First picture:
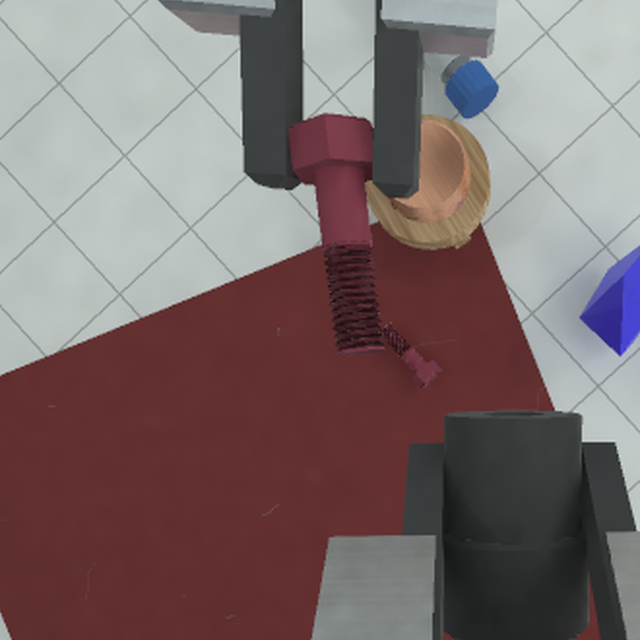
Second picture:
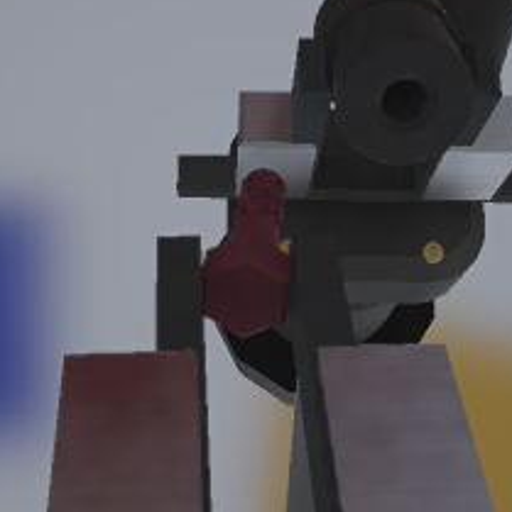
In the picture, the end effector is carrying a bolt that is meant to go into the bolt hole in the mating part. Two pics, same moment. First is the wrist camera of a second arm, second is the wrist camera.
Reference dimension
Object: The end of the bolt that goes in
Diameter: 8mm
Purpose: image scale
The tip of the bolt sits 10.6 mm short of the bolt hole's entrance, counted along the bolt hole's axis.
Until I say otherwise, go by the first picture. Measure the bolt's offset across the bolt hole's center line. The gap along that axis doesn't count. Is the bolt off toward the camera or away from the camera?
toward the camera
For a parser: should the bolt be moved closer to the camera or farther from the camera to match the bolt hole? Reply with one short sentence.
It should be moved farther from the camera.
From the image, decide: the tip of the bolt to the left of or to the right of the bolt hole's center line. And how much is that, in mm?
25 mm left
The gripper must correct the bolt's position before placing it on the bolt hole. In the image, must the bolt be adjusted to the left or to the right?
To the right
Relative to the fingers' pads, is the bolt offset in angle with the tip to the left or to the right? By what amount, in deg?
10 degrees right
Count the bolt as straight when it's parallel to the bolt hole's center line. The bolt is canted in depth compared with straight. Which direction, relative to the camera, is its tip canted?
Toward the camera
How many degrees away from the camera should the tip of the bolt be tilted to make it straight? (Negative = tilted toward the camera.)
2°
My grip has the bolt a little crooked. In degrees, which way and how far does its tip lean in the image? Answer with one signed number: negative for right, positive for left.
-6°
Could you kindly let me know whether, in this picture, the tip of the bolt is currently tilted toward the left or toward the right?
The tip is tilted toward the right.
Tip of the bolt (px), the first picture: [360, 353]
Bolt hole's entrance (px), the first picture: [512, 413]
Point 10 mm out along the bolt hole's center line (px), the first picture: [512, 357]
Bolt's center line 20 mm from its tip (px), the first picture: [345, 226]
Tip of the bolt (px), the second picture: [263, 187]
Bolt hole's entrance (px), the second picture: [405, 104]
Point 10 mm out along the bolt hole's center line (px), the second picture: [415, 128]
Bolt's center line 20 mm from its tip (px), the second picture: [253, 245]
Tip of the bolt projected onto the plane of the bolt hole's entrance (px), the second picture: [262, 159]
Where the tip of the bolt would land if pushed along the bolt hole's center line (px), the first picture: [362, 419]
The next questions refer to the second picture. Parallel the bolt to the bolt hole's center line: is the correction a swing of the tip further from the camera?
No
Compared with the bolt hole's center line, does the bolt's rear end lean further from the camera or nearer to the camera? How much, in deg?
3 degrees nearer
